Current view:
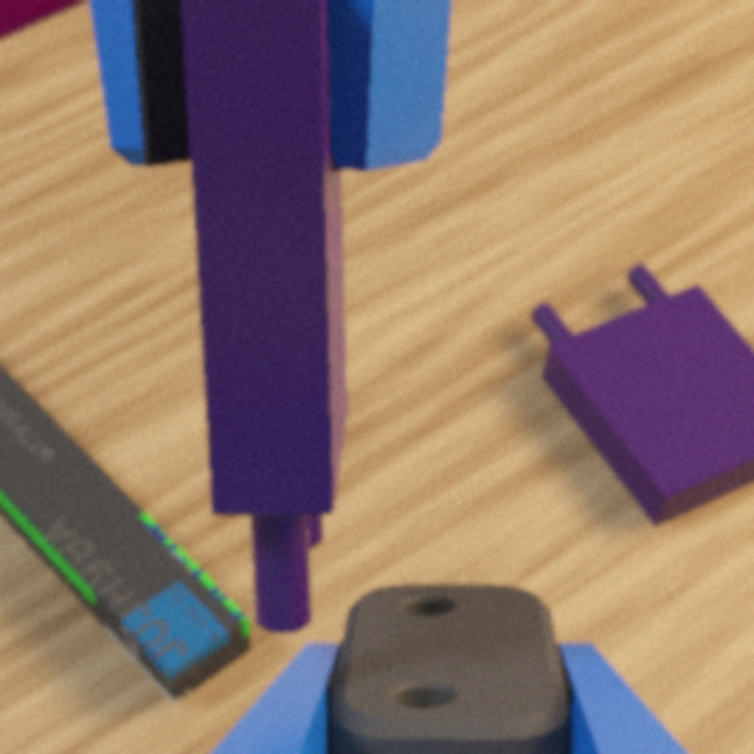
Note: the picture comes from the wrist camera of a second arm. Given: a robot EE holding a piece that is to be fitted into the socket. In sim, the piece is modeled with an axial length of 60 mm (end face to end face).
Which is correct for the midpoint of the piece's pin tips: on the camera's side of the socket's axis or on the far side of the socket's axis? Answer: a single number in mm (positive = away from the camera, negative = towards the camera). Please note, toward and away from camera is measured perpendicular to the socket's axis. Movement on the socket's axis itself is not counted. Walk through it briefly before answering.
Leading end at [292, 582], socket at [425, 646]
Gap along the axis ≈ 7.2 mm
Pushed straight in, it lands at [294, 645]
Its miss has a component of 3.9 px away from the camera
Scale that way ≈ 3.39 px/mm
Offset = 3.9 / 3.39 = 1.2 mm
So: +1.2

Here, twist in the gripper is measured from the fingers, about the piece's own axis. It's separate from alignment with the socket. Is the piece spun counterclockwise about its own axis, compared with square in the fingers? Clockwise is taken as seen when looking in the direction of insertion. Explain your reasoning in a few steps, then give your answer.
Across its leading end, its midline runs from [267, 582] to [317, 582]
Square in the fingers, that would run from [270, 579] to [314, 585]
So it's rolled about 25° counterclockwise
So: yes

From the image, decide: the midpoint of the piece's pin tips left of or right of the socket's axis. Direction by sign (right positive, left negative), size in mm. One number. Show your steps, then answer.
Leading end at [292, 582], socket at [425, 646]
Gap along the axis ≈ 7.2 mm
Pushed straight in, it lands at [294, 645]
Its miss has a component of 130.3 px left
Scale that way ≈ 9.25 px/mm
Offset = 130.3 / 9.25 = 14.1 mm
So: -14.1

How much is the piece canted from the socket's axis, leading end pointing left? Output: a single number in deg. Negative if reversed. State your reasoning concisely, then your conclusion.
Leading end at [292, 582]
50 mm back along its center line: [272, 80]
If it were straight, that would be at [272, 80]
The difference has a component of 0.0 px right
At about 10.63 px/mm, that's 0.0 / 10.63 = 0.0 mm
Its back end leans asin(0.0 / 50) = 0° that way
So: 0
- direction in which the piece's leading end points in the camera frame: [0.01, 0.92, 0.38]
